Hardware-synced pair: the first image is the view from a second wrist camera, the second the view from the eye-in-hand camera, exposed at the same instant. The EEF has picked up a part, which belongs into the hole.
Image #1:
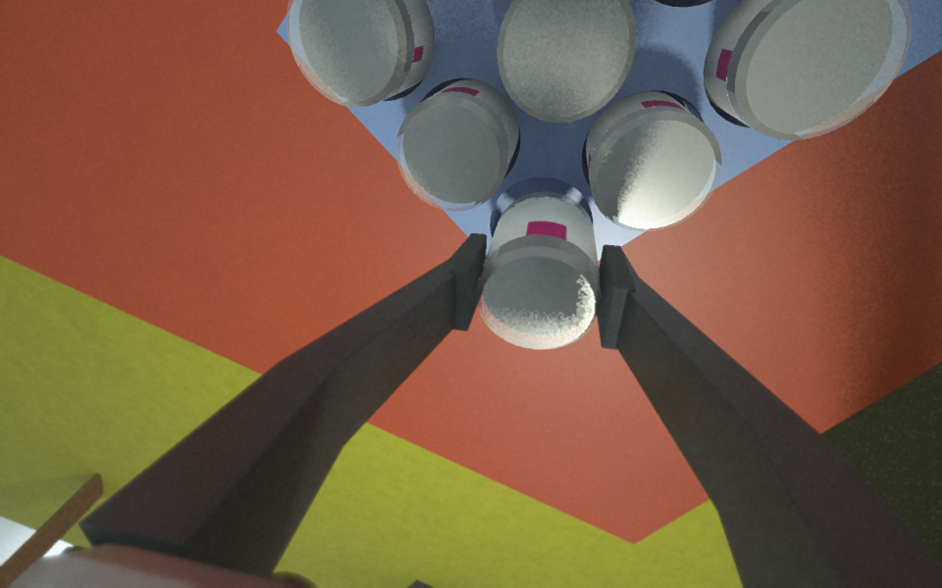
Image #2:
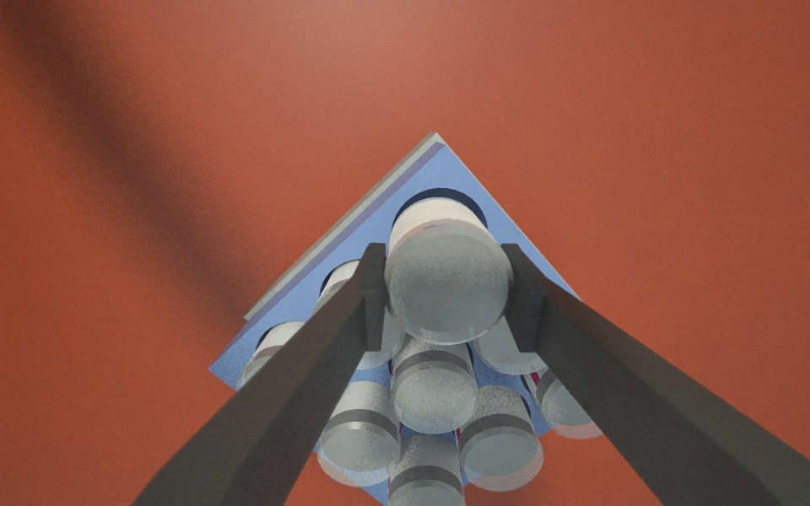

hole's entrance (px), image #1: (540, 227)
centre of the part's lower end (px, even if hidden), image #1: (544, 236)
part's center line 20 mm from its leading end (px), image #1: (541, 261)
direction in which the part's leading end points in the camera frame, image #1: [0.19, -0.55, 0.82]
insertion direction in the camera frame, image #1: [0.19, -0.54, 0.82]
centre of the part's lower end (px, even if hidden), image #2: (436, 242)
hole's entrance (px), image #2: (439, 236)
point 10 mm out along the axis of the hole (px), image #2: (441, 243)
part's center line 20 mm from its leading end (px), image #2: (440, 258)
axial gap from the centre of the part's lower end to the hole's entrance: 0.0081 m
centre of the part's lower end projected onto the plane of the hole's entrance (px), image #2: (434, 236)
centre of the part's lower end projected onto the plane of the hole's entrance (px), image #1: (544, 227)
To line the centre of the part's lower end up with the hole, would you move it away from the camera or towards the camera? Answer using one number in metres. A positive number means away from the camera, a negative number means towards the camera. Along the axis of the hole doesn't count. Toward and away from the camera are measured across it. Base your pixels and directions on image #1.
0.0001
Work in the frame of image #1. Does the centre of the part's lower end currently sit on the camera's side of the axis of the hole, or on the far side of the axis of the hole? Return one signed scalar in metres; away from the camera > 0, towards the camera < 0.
-0.0001
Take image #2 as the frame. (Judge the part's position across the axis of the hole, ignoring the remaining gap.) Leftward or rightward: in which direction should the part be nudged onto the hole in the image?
Rightward
